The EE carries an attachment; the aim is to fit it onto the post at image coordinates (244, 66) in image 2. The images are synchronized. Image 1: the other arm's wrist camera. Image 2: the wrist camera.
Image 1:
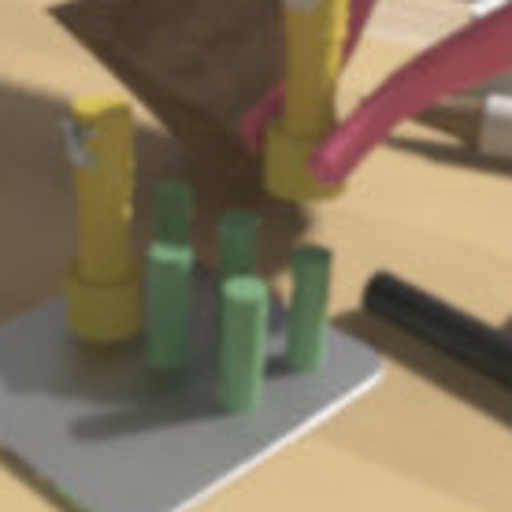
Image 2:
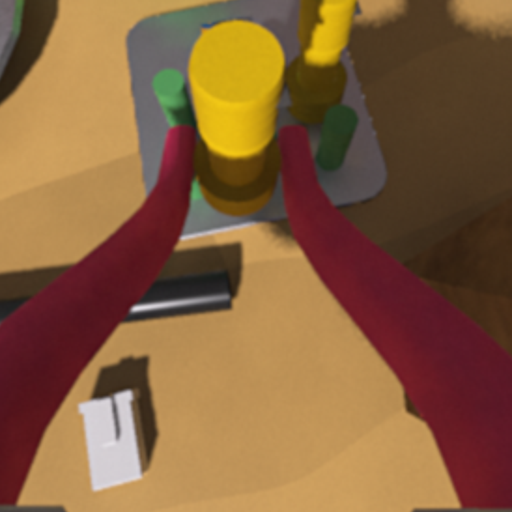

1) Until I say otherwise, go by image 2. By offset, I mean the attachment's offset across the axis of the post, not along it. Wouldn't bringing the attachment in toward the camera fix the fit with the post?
No
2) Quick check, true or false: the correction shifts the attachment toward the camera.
False
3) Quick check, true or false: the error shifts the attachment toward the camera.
True
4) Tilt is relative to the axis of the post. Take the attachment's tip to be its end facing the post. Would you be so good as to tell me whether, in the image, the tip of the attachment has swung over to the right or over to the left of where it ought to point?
It has swung 3° over to the left.
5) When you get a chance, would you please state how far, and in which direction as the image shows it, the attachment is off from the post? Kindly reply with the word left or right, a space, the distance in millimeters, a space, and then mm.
left 4.9 mm
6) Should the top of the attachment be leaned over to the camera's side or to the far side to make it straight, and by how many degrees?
To the far side, 3 degrees.
